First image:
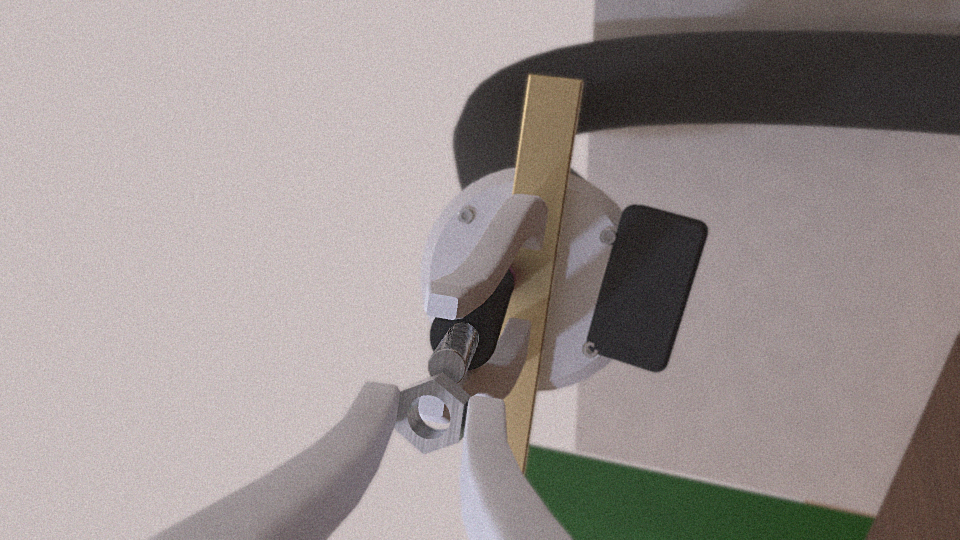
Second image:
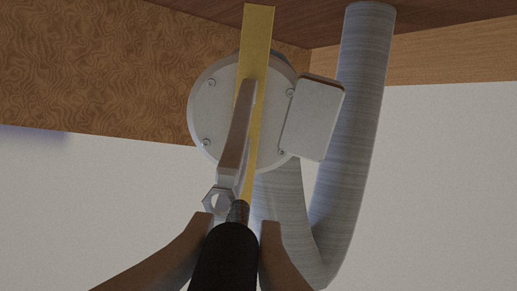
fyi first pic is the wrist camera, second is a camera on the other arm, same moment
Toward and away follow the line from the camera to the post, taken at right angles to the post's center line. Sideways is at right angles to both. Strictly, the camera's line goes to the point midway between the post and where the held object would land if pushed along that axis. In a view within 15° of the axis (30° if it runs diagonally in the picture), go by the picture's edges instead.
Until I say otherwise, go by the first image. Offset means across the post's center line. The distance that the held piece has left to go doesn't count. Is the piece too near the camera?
No
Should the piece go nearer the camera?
Yes
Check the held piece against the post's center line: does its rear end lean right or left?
Left
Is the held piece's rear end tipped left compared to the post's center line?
Yes
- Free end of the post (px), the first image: (446, 367)
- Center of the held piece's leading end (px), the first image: (438, 408)
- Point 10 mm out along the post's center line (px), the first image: (437, 384)
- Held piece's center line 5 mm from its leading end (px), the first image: (428, 417)
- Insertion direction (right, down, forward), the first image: [0.08, -0.11, 0.99]
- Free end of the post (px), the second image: (239, 208)
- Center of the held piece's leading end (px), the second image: (219, 204)
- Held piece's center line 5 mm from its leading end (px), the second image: (221, 201)
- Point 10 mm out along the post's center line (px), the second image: (242, 196)
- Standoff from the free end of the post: 1.7 mm
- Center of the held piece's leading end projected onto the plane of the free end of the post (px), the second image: (219, 206)
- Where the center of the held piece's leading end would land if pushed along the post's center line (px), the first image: (440, 404)
